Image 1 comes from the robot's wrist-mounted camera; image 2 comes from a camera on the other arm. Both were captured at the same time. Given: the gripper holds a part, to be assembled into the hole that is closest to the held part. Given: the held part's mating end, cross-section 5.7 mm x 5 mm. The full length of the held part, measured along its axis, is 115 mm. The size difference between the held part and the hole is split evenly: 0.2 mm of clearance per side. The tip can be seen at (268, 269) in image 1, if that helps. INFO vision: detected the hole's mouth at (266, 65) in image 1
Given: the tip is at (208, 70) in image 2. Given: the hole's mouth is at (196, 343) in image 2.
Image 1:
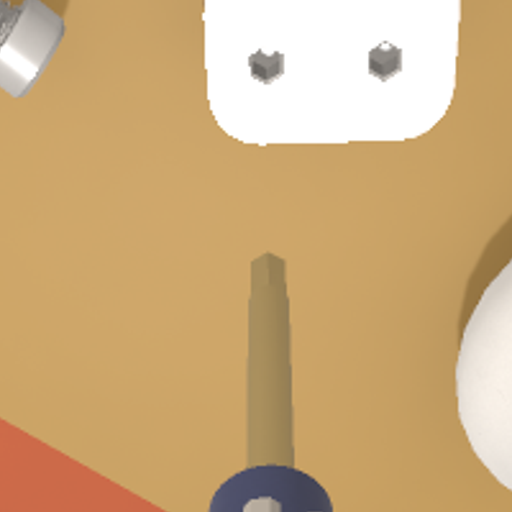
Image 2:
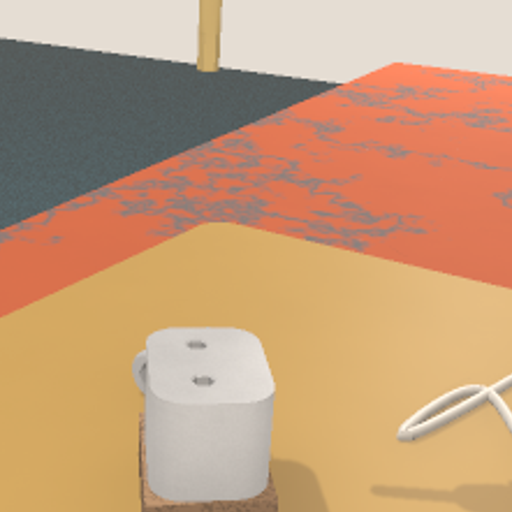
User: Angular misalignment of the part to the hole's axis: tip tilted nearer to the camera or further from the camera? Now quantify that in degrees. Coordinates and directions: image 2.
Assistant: 0°
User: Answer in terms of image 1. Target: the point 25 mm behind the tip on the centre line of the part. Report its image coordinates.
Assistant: (269, 360)
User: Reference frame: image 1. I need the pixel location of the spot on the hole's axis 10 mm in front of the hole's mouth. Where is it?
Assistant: (266, 86)
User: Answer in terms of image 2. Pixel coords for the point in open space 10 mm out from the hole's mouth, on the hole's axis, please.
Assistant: (198, 312)
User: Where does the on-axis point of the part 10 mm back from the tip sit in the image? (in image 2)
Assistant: (209, 31)
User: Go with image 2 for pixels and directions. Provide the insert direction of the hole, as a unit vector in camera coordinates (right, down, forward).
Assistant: [-0.06, 0.93, 0.36]
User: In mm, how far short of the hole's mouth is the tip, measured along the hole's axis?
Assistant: 79 mm
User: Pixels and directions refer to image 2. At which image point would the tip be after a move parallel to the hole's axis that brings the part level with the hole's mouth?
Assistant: (196, 343)
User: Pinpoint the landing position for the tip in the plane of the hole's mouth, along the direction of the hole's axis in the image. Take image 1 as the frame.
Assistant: (266, 65)
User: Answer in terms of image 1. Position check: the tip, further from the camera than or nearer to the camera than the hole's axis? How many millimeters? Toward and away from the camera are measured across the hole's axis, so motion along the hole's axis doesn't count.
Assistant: 0 mm
